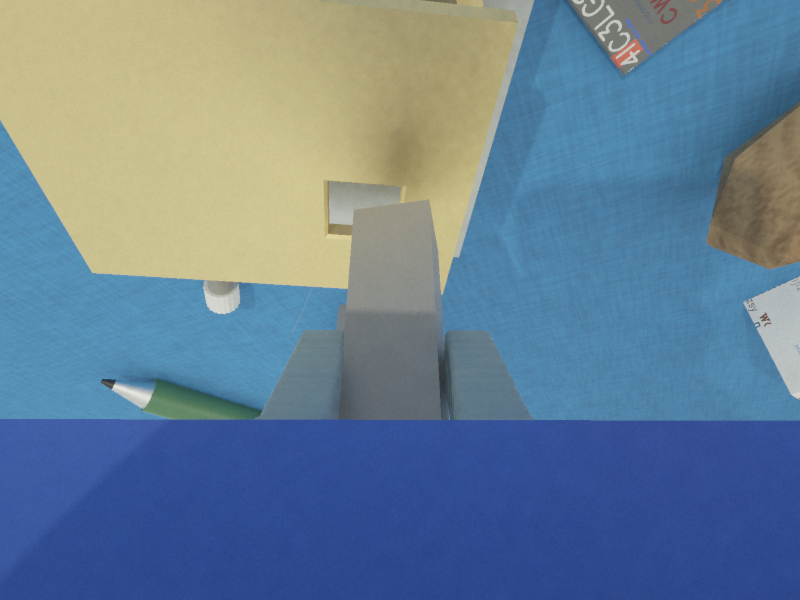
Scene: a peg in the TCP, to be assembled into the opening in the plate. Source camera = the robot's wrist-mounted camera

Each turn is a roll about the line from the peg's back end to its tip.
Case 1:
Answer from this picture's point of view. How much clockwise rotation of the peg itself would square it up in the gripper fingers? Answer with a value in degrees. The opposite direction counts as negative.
11
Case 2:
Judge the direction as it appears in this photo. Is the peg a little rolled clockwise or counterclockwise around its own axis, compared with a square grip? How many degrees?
Counterclockwise, 11 deg
